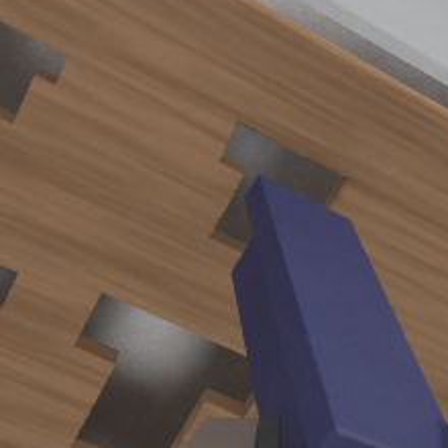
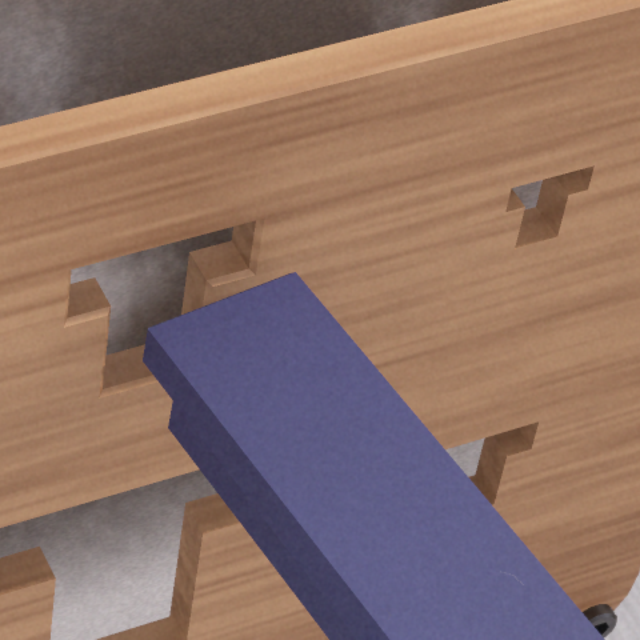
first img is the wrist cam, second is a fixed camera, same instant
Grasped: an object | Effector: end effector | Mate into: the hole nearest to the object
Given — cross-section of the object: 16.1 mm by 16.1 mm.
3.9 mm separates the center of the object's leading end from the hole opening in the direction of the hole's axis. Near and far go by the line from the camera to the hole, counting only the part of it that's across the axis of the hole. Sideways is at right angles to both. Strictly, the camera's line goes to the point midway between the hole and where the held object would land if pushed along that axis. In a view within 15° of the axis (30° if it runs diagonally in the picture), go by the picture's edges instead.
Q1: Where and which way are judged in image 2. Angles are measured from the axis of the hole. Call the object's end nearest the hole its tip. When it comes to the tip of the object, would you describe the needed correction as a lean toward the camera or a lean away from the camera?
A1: Away
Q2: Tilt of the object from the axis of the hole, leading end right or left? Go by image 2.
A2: left
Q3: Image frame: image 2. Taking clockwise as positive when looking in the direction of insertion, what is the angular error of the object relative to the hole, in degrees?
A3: 2°
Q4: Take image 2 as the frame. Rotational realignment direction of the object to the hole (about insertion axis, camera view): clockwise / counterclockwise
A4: counterclockwise
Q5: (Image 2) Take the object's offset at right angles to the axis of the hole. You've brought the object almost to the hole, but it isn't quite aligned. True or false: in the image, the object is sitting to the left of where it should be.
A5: False
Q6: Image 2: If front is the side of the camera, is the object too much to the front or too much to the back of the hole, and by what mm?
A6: Too much to the back, 4 mm.
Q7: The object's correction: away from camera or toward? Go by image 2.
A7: Toward the camera.
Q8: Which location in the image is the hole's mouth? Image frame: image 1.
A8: (265, 203)
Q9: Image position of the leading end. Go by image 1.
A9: (277, 238)
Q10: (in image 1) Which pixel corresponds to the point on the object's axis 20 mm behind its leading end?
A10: (299, 309)
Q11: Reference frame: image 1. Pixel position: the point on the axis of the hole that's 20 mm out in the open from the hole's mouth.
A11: (266, 259)
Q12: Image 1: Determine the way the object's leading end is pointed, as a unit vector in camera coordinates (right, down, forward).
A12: [-0.19, -0.49, 0.85]
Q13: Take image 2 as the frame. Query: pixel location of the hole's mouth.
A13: (159, 315)
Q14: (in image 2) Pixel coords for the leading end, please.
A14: (209, 355)
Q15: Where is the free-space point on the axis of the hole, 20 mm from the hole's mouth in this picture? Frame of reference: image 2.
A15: (251, 475)
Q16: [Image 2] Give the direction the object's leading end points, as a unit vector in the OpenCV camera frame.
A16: [-0.50, -0.63, 0.59]
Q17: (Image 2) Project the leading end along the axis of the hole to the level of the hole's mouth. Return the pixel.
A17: (191, 326)
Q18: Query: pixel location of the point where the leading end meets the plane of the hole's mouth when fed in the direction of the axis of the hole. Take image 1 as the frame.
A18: (277, 228)
